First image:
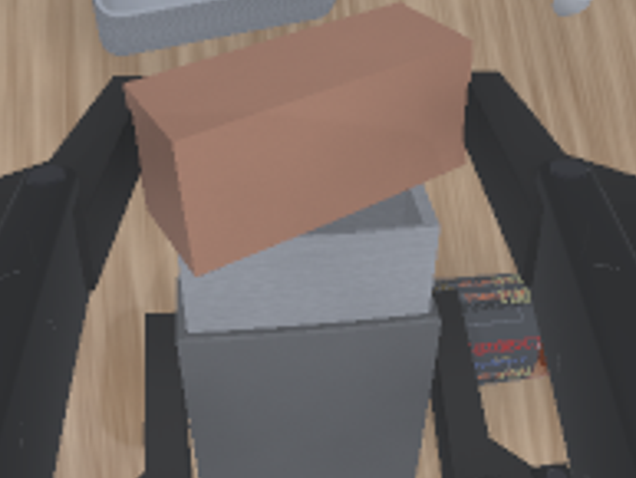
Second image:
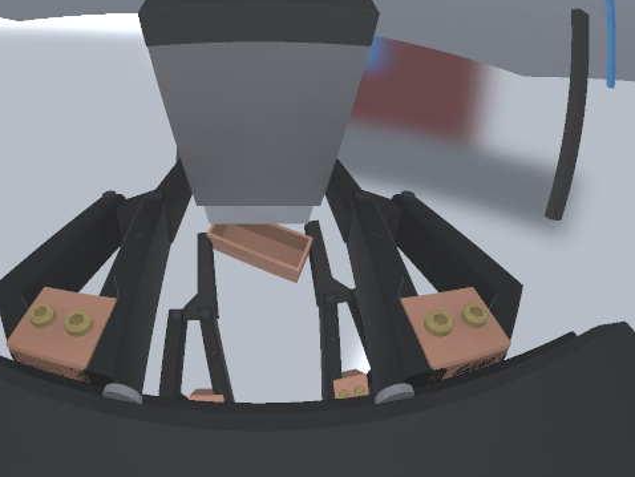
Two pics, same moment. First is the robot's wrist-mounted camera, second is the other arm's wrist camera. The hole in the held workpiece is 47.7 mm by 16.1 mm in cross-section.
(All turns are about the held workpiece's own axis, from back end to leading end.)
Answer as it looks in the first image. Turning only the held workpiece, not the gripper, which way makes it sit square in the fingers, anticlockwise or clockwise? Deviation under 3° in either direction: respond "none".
Clockwise
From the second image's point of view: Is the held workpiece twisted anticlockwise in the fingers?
No
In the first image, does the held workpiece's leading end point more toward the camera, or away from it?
Away
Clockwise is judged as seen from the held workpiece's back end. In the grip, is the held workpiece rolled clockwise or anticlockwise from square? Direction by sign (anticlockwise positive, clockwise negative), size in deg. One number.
+30.5
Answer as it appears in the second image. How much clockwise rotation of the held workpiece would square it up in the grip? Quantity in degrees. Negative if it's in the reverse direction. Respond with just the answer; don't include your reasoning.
-30.5
